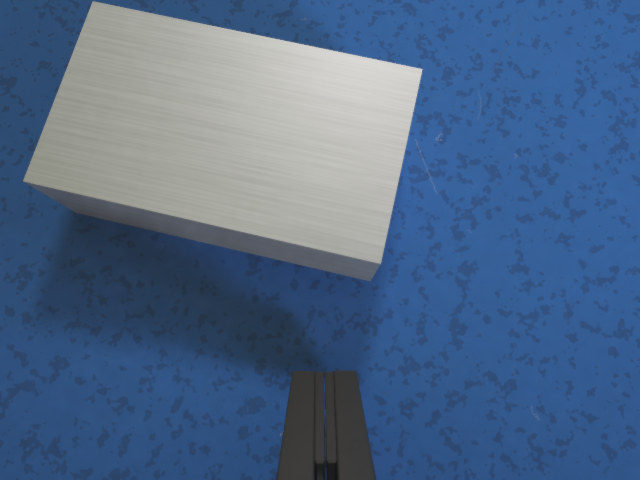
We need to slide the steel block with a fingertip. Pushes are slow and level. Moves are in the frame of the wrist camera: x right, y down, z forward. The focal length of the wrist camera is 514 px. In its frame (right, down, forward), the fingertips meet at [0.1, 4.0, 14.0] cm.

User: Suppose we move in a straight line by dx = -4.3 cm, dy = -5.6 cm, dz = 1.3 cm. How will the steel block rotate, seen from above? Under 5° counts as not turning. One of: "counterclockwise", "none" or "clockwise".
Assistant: clockwise

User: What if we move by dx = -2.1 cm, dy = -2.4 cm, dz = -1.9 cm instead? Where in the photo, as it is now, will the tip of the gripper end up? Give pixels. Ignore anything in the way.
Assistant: [234, 306]

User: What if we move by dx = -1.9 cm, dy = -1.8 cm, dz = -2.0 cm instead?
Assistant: [242, 334]
